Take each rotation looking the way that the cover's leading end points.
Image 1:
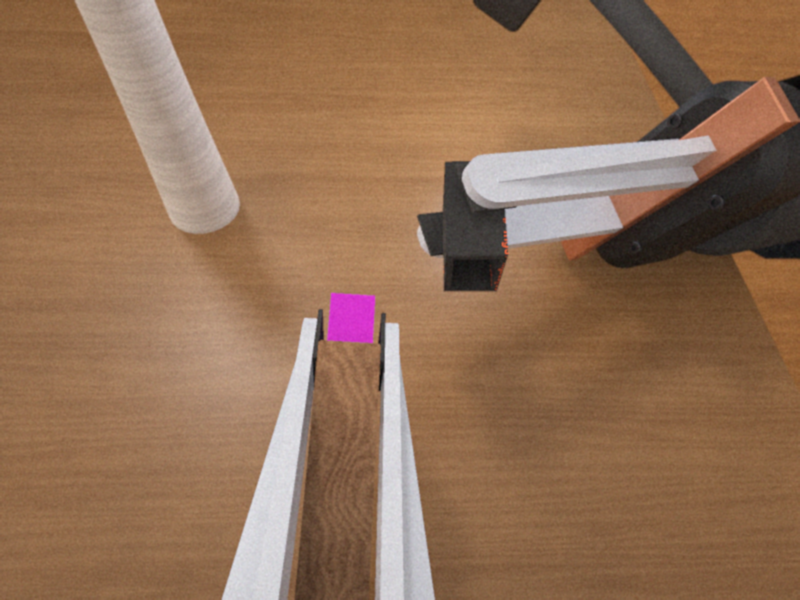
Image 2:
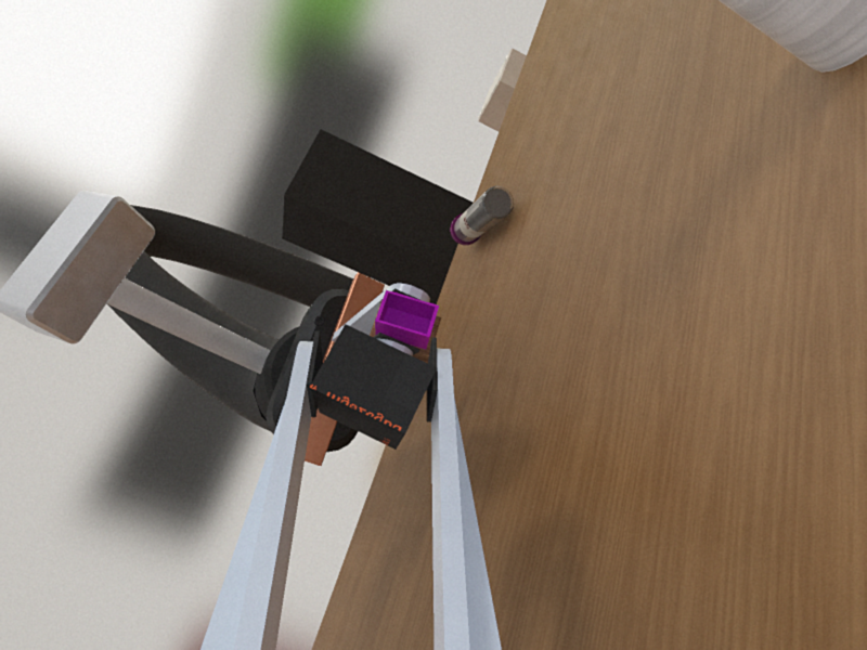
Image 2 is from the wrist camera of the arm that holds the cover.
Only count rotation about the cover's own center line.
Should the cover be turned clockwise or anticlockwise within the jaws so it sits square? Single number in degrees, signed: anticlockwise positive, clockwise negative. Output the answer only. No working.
23
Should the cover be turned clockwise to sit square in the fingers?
no
